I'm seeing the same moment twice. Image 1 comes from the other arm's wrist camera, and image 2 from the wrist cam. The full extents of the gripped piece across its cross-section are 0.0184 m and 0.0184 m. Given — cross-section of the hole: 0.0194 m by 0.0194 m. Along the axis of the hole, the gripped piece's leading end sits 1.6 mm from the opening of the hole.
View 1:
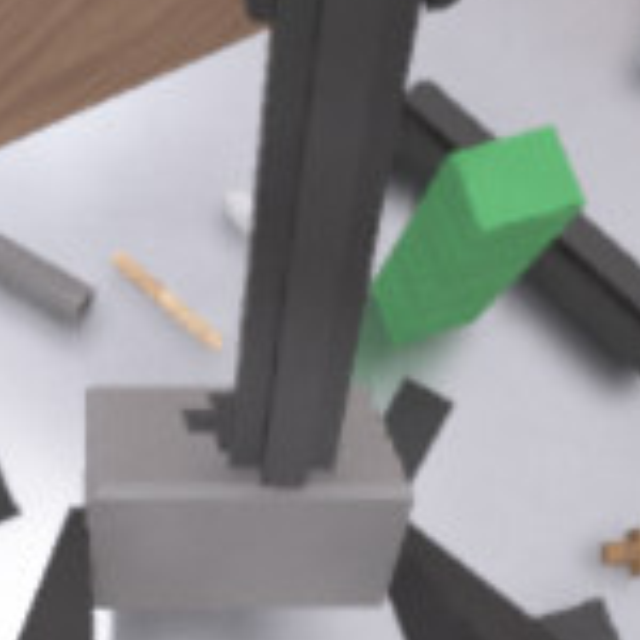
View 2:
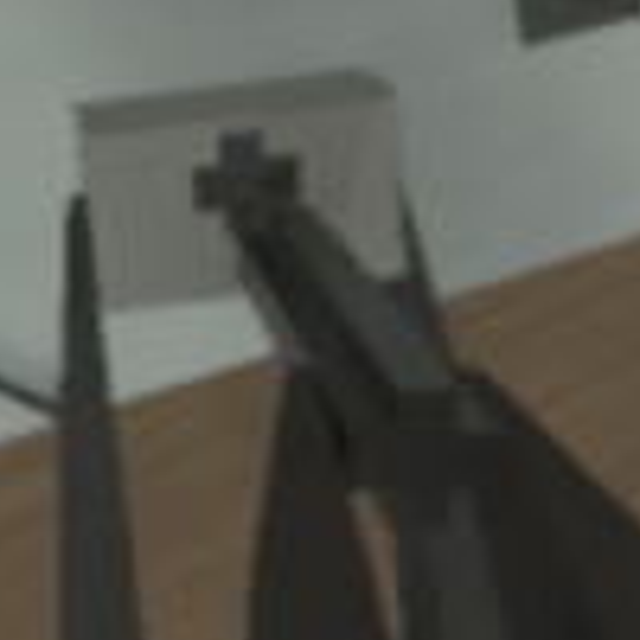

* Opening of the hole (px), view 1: (236, 419)
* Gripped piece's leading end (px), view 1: (280, 455)
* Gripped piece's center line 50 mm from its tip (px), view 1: (318, 187)
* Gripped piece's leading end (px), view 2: (286, 254)
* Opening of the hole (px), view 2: (246, 184)
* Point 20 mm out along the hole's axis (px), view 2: (267, 207)
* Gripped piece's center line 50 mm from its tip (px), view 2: (340, 335)
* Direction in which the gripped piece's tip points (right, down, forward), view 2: [-0.08, -0.33, 0.94]
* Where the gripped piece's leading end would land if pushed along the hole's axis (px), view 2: (284, 252)
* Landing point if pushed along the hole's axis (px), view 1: (278, 462)
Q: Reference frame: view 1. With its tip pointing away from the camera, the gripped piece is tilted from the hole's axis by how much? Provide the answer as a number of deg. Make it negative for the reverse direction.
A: 1
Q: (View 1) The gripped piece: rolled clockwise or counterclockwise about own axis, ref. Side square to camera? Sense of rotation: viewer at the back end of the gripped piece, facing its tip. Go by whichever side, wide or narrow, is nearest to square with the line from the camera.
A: Counterclockwise
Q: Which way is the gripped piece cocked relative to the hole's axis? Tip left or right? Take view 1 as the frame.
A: Right
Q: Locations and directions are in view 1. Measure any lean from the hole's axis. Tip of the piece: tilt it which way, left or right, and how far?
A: 2° to the left
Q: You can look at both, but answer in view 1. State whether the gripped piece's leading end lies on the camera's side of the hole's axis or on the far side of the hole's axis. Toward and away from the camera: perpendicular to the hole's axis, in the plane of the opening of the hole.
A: Camera's side
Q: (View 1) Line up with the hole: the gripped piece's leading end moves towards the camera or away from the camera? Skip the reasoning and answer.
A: Away
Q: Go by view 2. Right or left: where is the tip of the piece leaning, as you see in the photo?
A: right
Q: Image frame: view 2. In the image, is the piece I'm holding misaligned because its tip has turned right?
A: Yes
